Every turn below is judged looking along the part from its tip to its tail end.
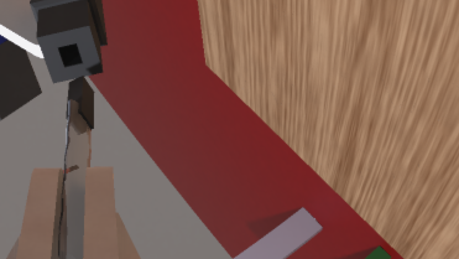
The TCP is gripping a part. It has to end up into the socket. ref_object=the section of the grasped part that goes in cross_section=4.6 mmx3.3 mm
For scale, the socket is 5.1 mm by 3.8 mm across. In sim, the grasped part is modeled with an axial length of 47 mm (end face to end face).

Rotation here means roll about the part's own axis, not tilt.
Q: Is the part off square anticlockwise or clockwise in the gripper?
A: clockwise
